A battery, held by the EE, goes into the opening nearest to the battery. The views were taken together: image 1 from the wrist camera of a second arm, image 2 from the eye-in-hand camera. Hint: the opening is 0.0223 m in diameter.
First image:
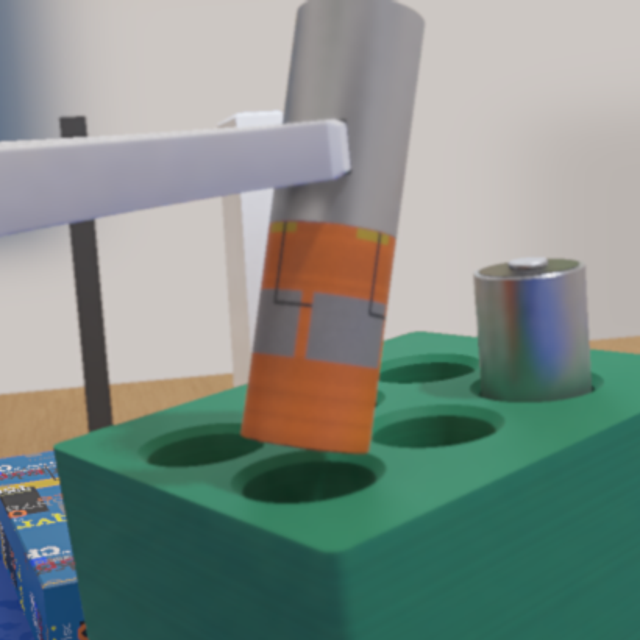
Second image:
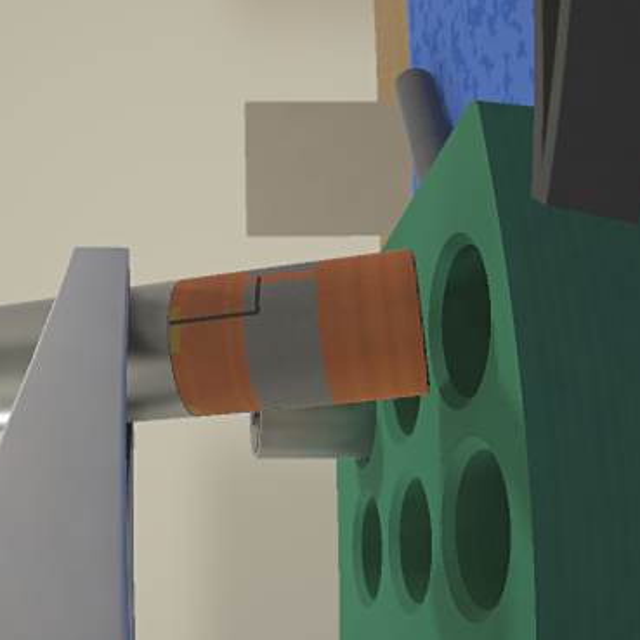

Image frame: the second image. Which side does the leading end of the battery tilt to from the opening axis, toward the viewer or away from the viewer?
toward

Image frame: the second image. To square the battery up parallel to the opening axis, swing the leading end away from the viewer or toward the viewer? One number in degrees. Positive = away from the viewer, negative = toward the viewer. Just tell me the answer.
18

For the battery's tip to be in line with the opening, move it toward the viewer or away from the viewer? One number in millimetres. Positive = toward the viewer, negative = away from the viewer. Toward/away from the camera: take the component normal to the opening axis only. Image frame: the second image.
0.1

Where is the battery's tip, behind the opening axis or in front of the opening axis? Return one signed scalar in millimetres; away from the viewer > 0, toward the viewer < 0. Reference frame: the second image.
0.1

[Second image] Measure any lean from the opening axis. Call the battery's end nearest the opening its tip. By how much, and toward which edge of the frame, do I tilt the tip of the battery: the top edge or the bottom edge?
8° toward the bottom edge
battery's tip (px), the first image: (304, 444)
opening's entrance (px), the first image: (307, 474)
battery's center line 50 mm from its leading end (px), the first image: (344, 139)
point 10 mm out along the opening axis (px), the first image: (300, 416)
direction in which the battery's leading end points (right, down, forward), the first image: [-0.13, 0.99, 0.01]
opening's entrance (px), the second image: (456, 321)
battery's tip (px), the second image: (422, 320)
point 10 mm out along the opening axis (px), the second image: (391, 320)
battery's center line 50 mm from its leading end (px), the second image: (100, 358)
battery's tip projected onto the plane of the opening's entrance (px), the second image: (456, 321)
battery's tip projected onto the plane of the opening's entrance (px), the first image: (308, 474)
